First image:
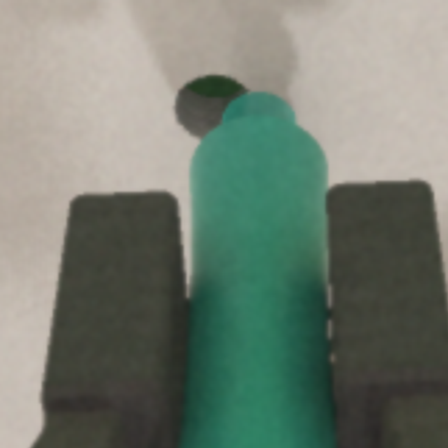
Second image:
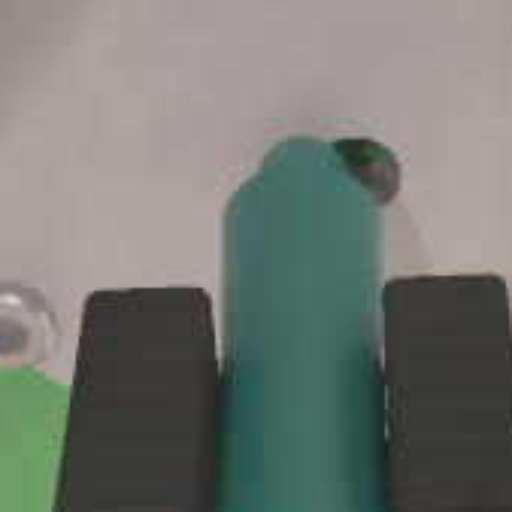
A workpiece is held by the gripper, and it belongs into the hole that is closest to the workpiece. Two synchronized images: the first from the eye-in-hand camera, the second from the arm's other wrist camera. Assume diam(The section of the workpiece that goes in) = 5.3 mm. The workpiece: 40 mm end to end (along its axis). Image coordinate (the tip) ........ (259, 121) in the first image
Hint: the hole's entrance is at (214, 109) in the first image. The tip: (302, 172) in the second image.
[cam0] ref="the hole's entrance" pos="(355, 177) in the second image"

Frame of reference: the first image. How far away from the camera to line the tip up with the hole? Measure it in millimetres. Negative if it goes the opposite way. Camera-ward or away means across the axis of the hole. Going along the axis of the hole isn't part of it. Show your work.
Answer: The first image: tip at (259, 121), hole at (214, 109)
The second image: tip at (302, 172), hole at (355, 177)
Let g be the gap along the axis, d the offset away from the first image's camera, and s the offset to the right in the first image
s ≈ 3.1 mm
In the first image it looks 0.8 mm out along the axis: 0.55 g + 0.84 d - 0.02 s = 0.8
In the second image it looks -0.3 mm out along the axis: 0.53 g - 0.85 d - 0.02 s = -0.3
Solving: g = 0.6 mm, d = 0.6 mm
Answer: -0.6
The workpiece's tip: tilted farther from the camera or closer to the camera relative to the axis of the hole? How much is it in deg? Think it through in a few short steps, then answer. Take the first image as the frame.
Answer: If it were straight, the workpiece would be seen about 34° from end-on
It's seen about 33° from end-on
Its tail end leans 34 - 33 = 1° closer to the camera, so its tip points farther from the camera
Answer: Farther, 1 degree
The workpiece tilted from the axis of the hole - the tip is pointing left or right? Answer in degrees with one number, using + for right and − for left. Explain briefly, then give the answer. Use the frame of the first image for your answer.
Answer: Tip at (259, 121)
30 mm back along its center line: (259, 415)
If it were straight, that would be at (266, 417)
The difference has a component of 7.4 px left
At about 17.78 px/mm, that's 7.4 / 17.78 = 0.4 mm
Its tail end leans asin(0.4 / 30) = 1° that way, so its tip points right
Answer: 1
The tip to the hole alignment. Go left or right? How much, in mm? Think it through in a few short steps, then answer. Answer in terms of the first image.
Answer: Tip at (259, 121), hole at (214, 109)
Gap along the axis ≈ 0.6 mm
Pushed straight in, it lands at (259, 117)
Its miss has a component of 44.9 px right
Scale that way ≈ 14.24 px/mm
Offset = 44.9 / 14.24 = 3.2 mm
Answer: Left, 3.2 mm
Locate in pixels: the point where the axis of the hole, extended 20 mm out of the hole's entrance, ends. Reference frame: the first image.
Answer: (211, 289)
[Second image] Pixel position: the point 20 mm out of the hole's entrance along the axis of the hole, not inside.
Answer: (357, 381)
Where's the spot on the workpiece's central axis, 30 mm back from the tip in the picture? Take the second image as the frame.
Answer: (301, 509)
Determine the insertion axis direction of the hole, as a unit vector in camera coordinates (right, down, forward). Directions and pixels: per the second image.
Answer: [-0.05, -0.60, 0.80]
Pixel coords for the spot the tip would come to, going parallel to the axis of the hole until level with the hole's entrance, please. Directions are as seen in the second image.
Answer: (303, 167)
